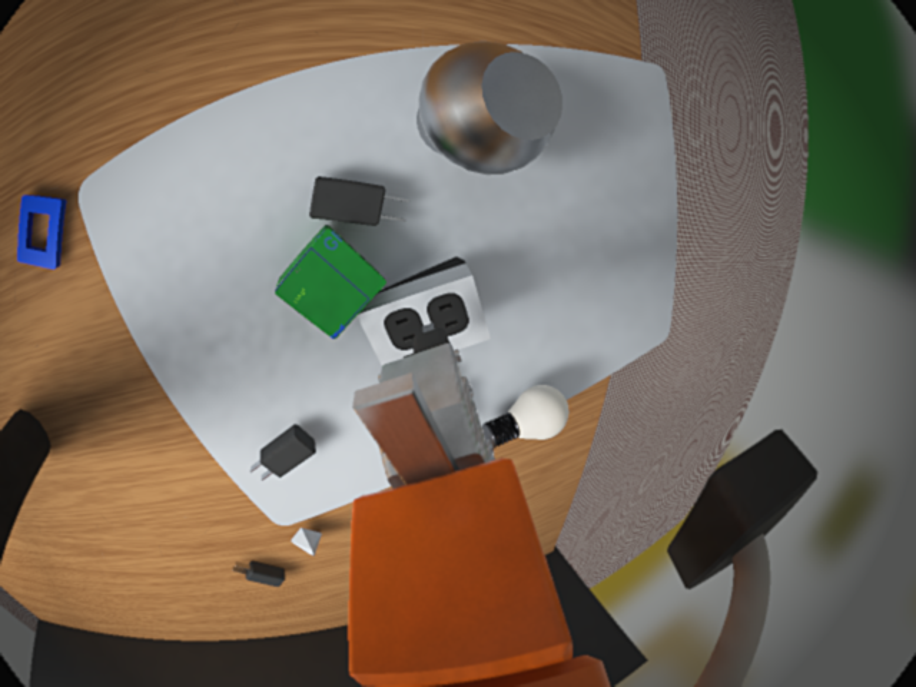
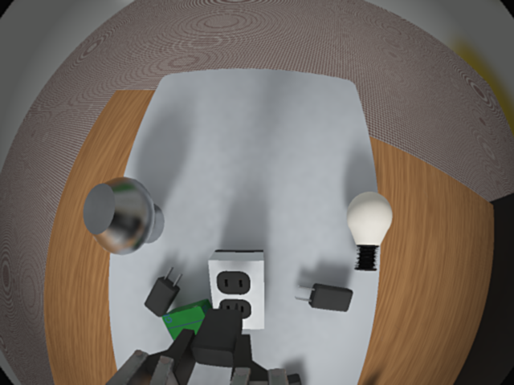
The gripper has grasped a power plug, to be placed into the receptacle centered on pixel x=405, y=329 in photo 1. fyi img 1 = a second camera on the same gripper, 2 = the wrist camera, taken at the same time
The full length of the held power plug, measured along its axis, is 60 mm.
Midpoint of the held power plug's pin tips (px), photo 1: (431, 334)
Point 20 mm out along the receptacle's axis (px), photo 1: (405, 346)
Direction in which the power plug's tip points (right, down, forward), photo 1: [-0.15, -0.50, 0.85]
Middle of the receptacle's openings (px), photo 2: (235, 309)
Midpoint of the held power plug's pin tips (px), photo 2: (229, 305)
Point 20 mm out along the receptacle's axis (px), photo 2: (232, 322)
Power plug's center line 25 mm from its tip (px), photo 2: (223, 323)
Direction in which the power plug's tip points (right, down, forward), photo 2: [0.03, 0.01, 1.00]
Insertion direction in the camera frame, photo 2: [0.01, 0.00, 1.00]
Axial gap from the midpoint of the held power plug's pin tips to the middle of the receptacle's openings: 19 mm
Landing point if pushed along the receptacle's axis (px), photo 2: (232, 294)
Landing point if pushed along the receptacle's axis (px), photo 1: (429, 319)
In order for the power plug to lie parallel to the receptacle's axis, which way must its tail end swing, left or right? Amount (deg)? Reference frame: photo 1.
0.7° left
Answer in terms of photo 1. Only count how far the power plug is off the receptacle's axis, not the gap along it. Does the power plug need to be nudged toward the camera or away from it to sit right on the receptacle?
Away from it
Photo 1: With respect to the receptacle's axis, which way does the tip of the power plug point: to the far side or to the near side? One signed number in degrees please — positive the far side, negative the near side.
+0.9
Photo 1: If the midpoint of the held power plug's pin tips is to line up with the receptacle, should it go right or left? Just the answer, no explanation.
Left
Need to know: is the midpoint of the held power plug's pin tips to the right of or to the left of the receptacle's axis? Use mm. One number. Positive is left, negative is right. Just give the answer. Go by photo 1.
-15
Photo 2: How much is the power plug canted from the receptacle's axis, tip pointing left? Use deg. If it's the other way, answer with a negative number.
-0.9
